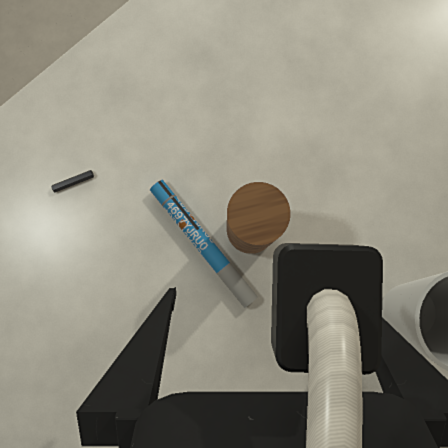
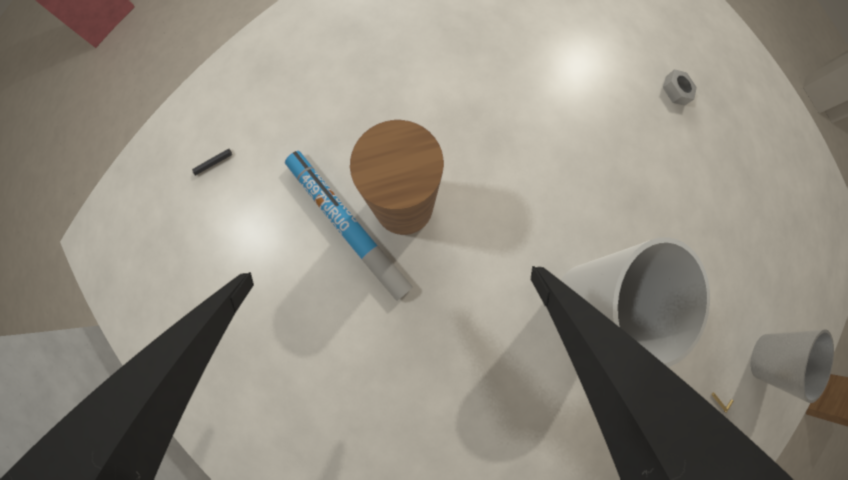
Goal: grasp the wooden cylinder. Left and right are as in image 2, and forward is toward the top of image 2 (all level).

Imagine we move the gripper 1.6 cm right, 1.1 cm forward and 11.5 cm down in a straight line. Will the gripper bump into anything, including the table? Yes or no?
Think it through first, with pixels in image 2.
Path of the gripper's tip: (388, 277) to (425, 259)
Height above the table: 14.9 cm to 3.3 cm
Nothing is in the way.
Answer: No
